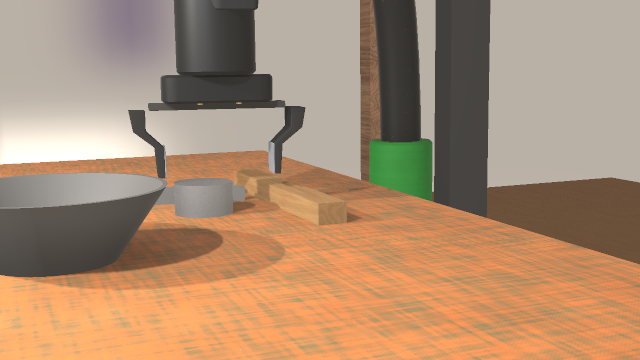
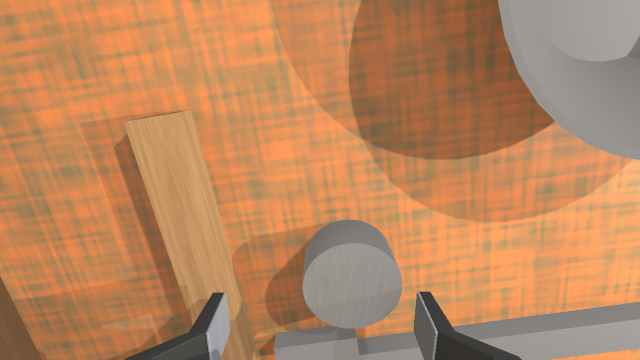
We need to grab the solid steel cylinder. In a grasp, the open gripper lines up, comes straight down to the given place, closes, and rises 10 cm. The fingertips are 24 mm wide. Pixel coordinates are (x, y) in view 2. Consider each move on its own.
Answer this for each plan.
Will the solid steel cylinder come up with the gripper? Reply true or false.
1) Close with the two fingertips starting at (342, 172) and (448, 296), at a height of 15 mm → false
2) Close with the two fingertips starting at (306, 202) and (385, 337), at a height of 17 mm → true
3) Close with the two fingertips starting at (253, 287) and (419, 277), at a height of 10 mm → true
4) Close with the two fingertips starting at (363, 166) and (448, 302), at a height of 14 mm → false
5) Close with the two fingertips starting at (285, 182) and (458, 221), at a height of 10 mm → false
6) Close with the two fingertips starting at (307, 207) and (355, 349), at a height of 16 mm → true
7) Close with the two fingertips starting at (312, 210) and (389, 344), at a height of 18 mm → true
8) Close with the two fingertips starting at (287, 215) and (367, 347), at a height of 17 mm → true
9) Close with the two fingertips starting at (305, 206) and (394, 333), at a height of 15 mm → true
